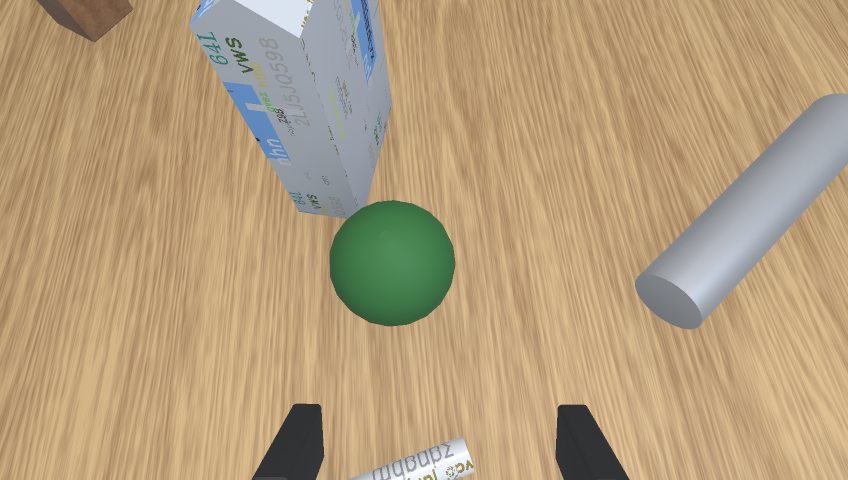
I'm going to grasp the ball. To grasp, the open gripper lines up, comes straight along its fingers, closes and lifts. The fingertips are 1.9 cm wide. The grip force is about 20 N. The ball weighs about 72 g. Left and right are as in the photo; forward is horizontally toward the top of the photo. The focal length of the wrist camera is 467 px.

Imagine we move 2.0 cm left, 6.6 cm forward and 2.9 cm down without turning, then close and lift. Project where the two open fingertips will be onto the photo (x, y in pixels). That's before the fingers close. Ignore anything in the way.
[306, 284] and [482, 283]

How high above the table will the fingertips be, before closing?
3.3 cm

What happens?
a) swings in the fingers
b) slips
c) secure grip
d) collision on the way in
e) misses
c

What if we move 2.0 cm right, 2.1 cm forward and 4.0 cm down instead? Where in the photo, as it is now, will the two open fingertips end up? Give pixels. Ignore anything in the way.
[389, 384] and [574, 385]

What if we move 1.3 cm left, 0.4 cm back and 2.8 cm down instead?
[306, 444] and [509, 446]

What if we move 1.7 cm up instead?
[311, 429] and [567, 431]
